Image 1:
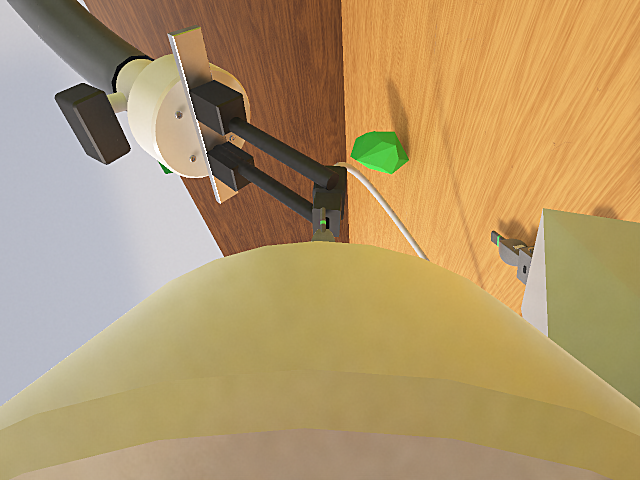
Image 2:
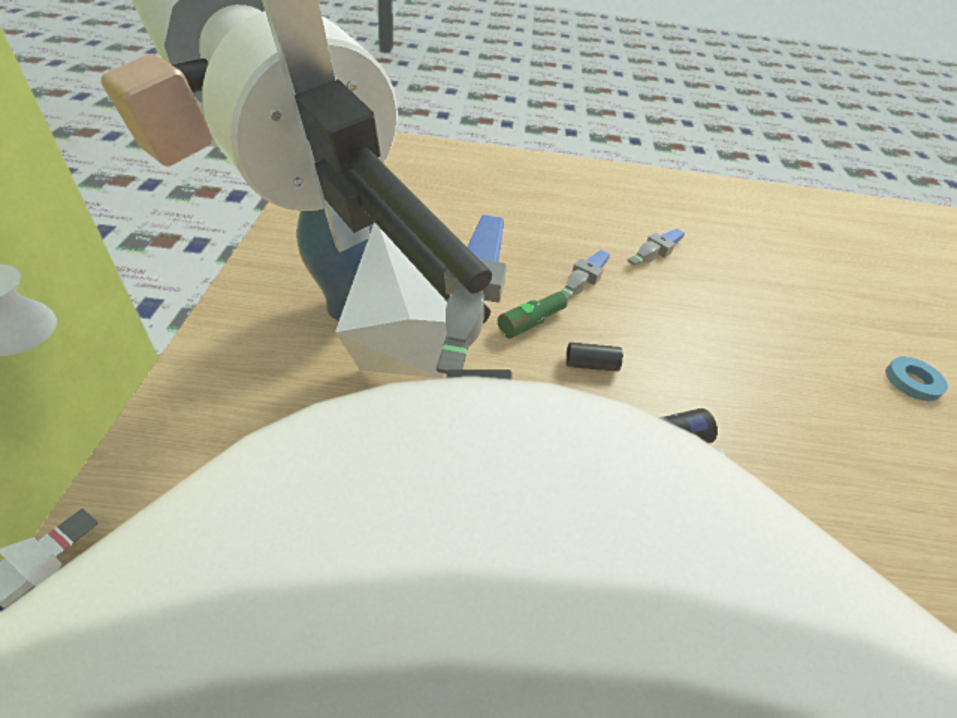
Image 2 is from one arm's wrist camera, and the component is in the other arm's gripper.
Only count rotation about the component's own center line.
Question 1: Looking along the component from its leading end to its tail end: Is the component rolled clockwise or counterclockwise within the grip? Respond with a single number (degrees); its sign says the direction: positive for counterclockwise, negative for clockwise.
0

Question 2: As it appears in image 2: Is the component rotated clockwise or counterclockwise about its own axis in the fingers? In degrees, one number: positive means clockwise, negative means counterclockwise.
0

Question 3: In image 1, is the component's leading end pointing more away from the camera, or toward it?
Away
